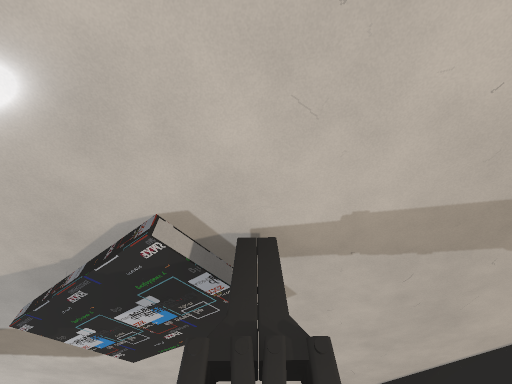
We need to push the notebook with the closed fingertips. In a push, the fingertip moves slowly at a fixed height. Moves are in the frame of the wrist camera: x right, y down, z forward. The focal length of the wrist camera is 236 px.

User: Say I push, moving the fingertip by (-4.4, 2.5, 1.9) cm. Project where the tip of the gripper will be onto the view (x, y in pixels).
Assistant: (182, 285)

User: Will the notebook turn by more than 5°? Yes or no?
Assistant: No
